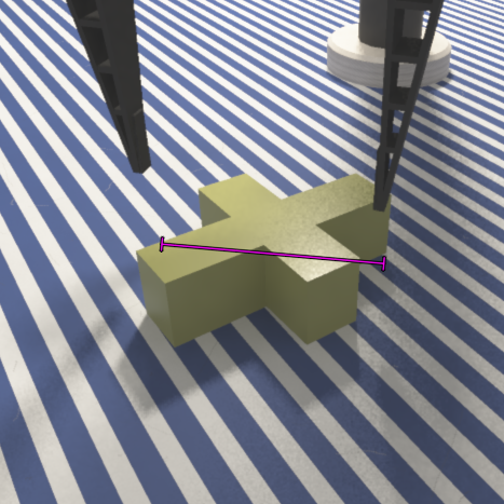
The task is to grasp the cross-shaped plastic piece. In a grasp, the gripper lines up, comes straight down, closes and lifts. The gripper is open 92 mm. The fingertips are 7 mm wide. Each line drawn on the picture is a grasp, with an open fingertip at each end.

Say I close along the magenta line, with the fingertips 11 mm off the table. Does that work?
Yes.
